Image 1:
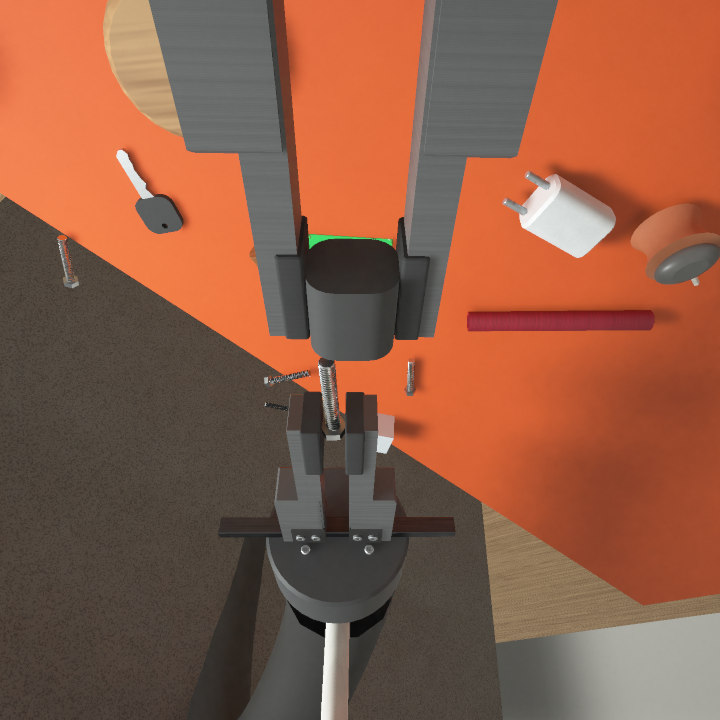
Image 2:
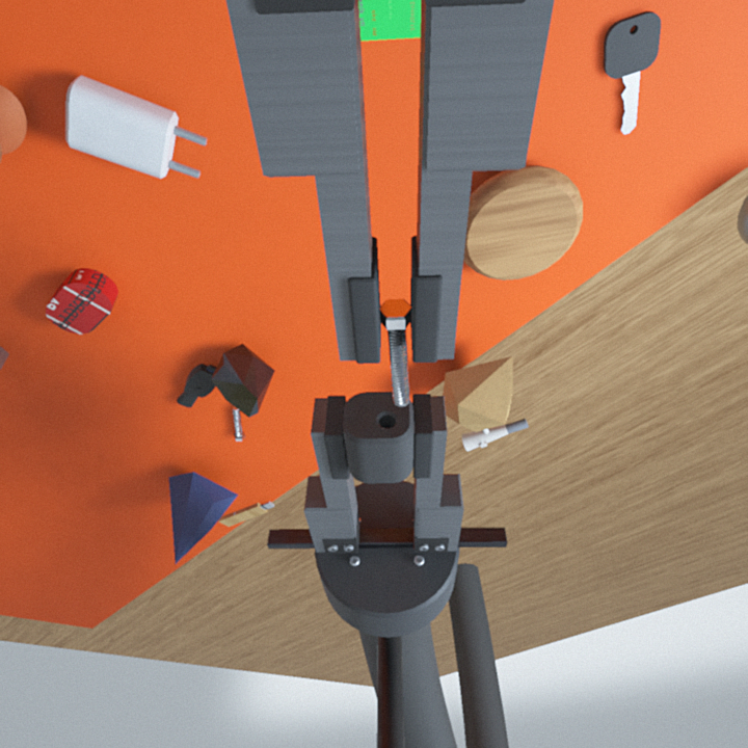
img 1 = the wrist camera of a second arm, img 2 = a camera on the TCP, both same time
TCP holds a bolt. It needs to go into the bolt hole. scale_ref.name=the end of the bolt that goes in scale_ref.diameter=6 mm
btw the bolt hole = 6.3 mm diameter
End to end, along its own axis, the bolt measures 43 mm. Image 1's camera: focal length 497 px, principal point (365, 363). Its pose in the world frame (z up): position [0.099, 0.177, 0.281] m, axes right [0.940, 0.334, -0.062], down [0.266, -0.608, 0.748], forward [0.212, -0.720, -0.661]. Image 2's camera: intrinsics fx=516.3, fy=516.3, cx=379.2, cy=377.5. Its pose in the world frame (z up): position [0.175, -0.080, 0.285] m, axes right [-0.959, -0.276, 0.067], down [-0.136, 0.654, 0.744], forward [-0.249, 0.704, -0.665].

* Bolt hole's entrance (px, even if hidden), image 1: (341, 341)
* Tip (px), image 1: (326, 361)
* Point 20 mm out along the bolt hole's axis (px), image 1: (342, 380)
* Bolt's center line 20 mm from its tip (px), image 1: (330, 397)
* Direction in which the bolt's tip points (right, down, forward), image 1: [-0.01, -0.65, -0.76]
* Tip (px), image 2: (401, 400)
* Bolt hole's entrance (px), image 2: (387, 420)
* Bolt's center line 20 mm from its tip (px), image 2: (398, 361)
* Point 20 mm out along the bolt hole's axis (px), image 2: (385, 384)
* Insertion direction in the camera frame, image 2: [0.04, 0.67, 0.74]
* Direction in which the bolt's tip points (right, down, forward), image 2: [0.07, 0.67, 0.74]
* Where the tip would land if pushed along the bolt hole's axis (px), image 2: (401, 418)
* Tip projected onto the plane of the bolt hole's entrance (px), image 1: (325, 339)

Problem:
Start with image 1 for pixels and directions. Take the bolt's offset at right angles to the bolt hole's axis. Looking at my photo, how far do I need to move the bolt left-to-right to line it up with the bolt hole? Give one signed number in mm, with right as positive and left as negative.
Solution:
+5.3 mm

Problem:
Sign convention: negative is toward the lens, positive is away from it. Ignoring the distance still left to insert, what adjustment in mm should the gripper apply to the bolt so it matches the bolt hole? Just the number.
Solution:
-0.7

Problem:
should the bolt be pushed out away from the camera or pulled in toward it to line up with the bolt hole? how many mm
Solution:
pulled in toward the camera, 0.7 mm

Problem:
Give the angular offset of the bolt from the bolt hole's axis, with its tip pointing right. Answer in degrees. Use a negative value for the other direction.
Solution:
-2

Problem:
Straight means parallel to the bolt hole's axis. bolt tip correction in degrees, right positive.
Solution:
2
